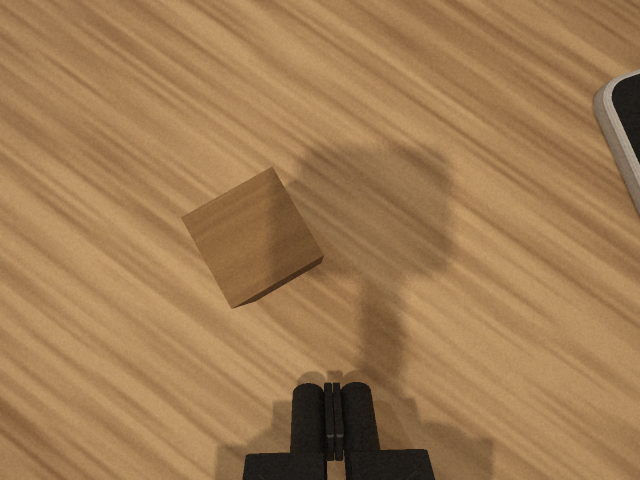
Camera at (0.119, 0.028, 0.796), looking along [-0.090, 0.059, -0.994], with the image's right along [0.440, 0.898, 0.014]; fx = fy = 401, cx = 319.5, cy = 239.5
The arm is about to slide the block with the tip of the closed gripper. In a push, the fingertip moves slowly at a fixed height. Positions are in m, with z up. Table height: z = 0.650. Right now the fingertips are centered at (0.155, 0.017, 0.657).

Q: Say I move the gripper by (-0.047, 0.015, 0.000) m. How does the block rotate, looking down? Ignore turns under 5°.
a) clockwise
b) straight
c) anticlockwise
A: c

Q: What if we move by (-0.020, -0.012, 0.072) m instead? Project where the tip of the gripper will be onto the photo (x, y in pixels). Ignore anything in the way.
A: (226, 437)

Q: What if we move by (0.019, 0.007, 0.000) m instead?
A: (376, 437)

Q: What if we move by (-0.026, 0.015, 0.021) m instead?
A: (341, 306)

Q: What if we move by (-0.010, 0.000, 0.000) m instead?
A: (318, 365)

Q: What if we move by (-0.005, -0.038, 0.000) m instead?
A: (222, 432)

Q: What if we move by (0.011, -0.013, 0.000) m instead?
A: (310, 443)
